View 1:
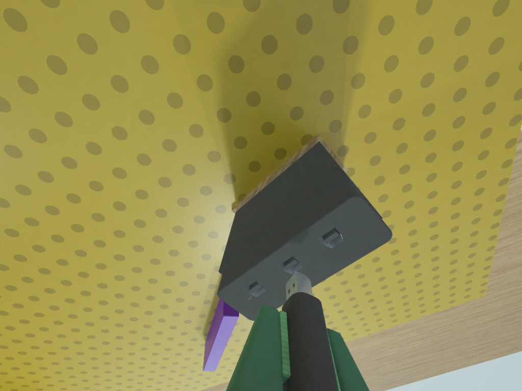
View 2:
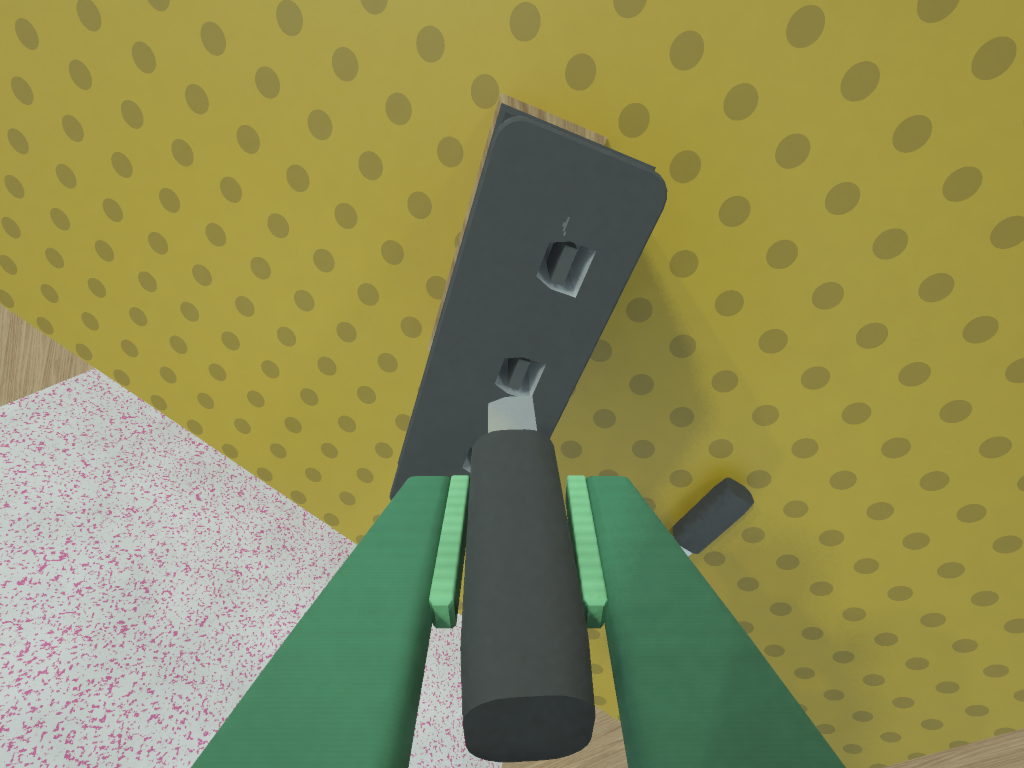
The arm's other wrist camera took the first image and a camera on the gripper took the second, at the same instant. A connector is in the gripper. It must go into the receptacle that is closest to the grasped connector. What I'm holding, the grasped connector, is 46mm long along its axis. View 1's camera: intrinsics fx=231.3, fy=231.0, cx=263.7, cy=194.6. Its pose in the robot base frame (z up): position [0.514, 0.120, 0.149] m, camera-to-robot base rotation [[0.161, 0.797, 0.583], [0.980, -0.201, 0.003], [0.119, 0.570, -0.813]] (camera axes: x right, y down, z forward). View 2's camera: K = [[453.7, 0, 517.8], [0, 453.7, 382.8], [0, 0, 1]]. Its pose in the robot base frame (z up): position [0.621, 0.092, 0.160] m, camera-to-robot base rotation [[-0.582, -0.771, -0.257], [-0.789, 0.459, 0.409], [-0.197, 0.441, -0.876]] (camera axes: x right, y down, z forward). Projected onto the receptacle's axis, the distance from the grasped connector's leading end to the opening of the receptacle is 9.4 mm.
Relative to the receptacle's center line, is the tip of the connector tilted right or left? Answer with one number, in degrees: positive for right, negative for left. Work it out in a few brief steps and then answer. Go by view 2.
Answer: Tip at (510, 415)
30 mm back along its center line: (519, 570)
If it were straight, that would be at (509, 568)
The difference has a component of 9.8 px right
At about 8.82 px/mm, that's 9.8 / 8.82 = 1.1 mm
Its back end leans asin(1.1 / 30) = 2° that way, so its tip points left
=> -2
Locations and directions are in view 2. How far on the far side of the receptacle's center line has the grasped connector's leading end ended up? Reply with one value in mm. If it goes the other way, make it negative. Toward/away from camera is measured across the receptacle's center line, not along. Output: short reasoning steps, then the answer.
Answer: View 2: tip at (510, 415), receptacle at (518, 377)
View 1: tip at (298, 280), receptacle at (291, 266)
Let g be the gap along the axis, d the offset away from view 2's camera, and s the offset to the right in view 2
s ≈ -1.6 mm
In view 2 it looks 6.5 mm out along the axis: 0.51 g + 0.86 d + 0.02 s = 6.5
In view 1 it looks 5.8 mm out along the axis: 0.68 g - 0.61 d - 0.41 s = 5.8
Solving: g = 9.4 mm, d = 2.0 mm
=> +2.0
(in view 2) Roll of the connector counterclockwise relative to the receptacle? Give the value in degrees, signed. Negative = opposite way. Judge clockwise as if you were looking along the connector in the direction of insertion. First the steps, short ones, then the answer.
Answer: Across its tip, its midline runs from (488, 416) to (531, 414)
Matched to the receptacle, that would run from (489, 410) to (530, 420)
So it's rolled about 20° counterclockwise
=> +20
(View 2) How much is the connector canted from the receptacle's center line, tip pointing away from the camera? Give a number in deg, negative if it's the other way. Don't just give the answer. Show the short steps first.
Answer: If it were straight, the connector would be seen about 35° from end-on
It's seen about 36° from end-on
Its back end leans 36 - 35 = 1° away from the camera, so its tip points towards the camera
=> -1
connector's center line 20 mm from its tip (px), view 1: (303, 327)
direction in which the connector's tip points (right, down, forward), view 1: [0.06, -0.41, 0.91]
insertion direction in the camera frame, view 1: [0.03, -0.43, 0.90]
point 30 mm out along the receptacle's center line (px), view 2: (522, 494)
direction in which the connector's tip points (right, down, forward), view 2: [-0.05, -0.53, 0.85]
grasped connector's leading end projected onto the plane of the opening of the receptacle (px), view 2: (510, 386)
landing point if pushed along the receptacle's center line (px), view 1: (296, 264)
